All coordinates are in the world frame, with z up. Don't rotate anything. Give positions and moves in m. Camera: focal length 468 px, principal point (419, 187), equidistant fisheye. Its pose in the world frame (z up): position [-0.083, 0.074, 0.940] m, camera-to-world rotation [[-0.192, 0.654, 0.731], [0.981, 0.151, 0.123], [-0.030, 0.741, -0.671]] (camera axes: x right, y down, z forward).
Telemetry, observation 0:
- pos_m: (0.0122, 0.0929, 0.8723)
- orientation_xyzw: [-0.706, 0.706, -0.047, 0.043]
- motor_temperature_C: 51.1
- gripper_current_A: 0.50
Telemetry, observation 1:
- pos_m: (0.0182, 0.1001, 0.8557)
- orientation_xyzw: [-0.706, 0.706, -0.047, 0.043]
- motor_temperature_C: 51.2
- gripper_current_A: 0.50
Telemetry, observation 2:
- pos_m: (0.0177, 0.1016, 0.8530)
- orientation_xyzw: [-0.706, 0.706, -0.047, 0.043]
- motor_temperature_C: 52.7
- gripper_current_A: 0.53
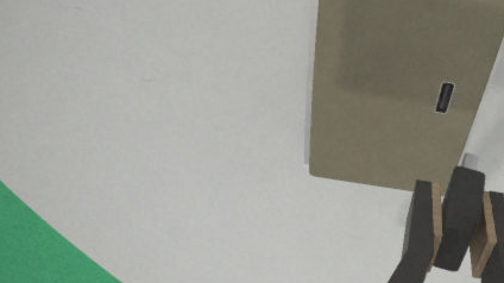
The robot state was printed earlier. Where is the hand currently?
(0.0177, 0.1016, 0.8530)
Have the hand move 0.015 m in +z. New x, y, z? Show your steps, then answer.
Now at (0.0177, 0.1016, 0.8530)
Move by (0.0000, 0.0000, 0.0150)
x: 0.0177 + 0.0000 = 0.0177
y: 0.1016 + 0.0000 = 0.1016
z: 0.8530 + 0.0150 = 0.8680
So: (0.0177, 0.1016, 0.8680)
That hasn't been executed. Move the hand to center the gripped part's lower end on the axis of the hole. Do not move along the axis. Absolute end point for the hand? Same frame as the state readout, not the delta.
(0.0333, 0.0991, 0.8530)
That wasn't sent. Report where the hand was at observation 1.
(0.0182, 0.1001, 0.8557)
